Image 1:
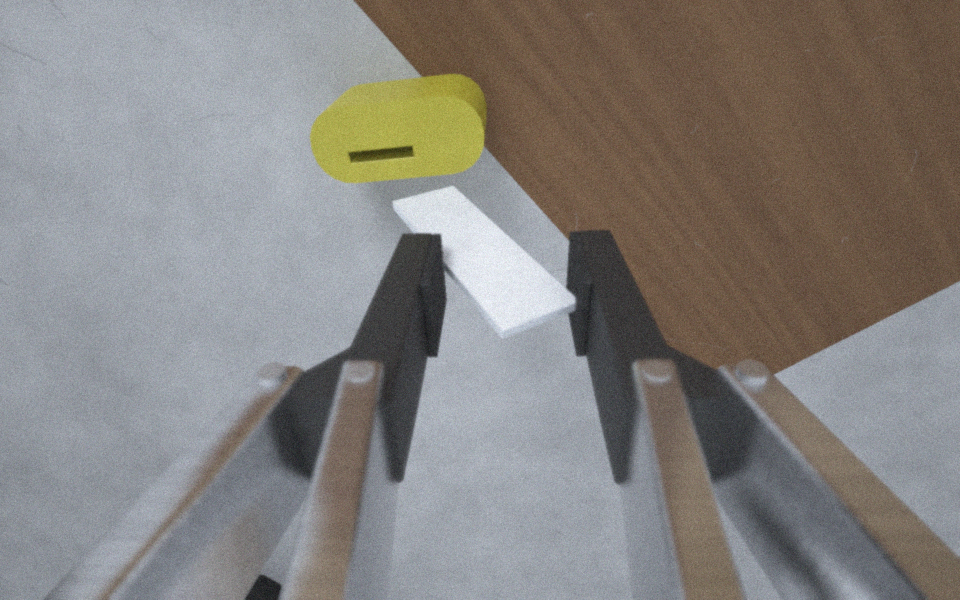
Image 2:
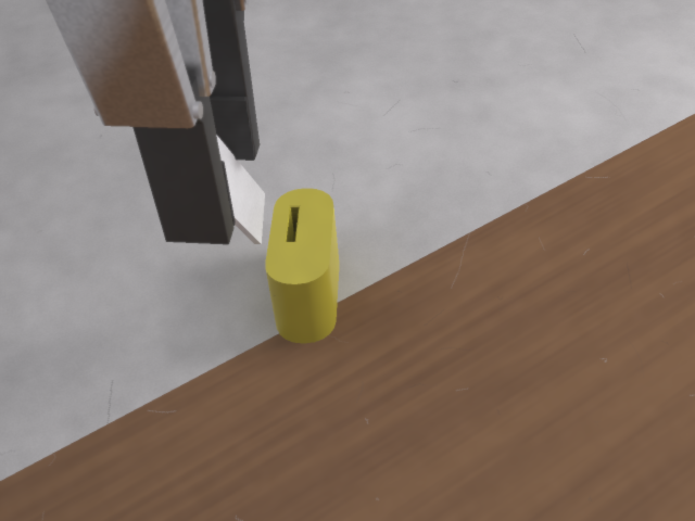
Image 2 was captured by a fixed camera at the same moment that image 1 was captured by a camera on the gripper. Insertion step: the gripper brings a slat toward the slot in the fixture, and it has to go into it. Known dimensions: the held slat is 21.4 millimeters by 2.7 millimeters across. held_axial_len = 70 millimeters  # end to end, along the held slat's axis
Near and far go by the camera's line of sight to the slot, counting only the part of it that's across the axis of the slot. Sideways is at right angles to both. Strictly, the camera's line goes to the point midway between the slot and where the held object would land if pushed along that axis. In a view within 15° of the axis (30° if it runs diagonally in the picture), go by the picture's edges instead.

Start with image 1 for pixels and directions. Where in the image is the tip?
[423, 196]

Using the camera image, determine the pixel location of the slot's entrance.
[381, 155]

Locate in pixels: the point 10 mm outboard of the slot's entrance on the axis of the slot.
[375, 164]

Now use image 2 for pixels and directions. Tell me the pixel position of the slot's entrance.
[292, 223]

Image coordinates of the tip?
[260, 218]

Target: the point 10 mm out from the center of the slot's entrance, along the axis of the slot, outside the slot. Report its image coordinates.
[290, 205]

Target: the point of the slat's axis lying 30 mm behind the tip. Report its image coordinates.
[235, 192]

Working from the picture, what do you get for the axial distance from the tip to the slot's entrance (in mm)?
16 mm

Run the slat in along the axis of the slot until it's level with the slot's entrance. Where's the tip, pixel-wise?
[265, 248]

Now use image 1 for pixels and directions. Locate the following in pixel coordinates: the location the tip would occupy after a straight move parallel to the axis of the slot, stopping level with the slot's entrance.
[429, 178]

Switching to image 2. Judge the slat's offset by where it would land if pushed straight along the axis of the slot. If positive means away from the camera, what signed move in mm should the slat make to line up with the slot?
+13 mm

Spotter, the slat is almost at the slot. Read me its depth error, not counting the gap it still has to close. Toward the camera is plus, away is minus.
+13 mm

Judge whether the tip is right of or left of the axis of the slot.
Left

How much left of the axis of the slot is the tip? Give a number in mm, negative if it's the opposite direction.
13

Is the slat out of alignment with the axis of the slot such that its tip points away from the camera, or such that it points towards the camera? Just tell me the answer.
Away

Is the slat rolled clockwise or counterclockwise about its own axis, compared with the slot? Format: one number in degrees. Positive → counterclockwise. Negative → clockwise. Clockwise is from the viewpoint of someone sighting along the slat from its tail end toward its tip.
-4

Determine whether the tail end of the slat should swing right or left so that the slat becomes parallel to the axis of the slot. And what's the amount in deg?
Right, 13 deg
